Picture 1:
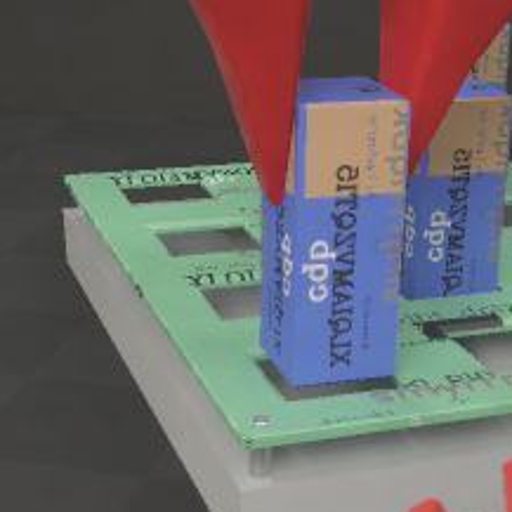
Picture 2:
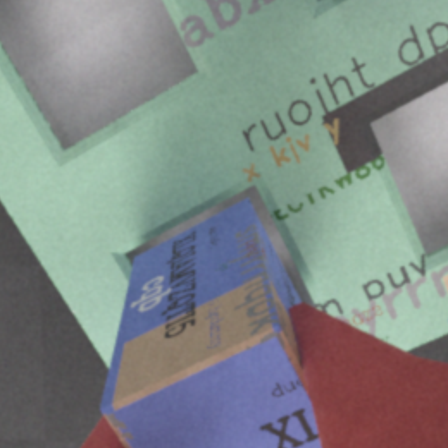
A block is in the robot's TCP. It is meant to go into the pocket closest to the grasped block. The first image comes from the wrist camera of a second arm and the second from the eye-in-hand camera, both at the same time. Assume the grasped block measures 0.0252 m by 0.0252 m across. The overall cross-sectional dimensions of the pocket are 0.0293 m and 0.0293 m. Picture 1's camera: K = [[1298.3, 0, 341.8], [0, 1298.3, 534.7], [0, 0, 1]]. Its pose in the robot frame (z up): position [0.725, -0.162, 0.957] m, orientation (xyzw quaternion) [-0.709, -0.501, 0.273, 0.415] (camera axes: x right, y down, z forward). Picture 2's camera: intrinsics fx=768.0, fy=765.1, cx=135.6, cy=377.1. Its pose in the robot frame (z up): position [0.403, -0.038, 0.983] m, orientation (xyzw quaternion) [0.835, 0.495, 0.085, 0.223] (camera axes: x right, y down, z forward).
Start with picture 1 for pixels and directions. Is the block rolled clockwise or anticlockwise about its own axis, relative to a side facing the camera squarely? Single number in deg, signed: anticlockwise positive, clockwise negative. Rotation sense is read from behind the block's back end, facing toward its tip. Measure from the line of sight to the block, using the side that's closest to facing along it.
+20.6

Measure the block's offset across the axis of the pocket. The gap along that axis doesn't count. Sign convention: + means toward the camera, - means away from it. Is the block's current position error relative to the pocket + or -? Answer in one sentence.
The error is -.

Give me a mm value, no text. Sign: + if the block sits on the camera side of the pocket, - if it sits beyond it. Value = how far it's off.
-1.0

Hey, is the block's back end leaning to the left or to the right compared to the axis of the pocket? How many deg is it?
right, 0.5 deg
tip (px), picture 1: (325, 363)
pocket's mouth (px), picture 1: (327, 366)
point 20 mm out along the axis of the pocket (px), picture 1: (329, 286)
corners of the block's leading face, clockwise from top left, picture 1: (264, 350), (353, 340), (389, 377), (295, 388)
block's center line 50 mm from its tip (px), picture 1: (332, 153)
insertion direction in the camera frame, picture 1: [-0.03, 0.86, 0.51]
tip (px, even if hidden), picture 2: (219, 280)
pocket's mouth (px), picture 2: (221, 283)
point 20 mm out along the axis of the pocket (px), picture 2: (223, 322)
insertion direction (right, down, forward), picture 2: [0.08, -0.46, 0.89]
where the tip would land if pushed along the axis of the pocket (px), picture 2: (219, 279)
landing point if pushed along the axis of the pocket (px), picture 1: (325, 364)
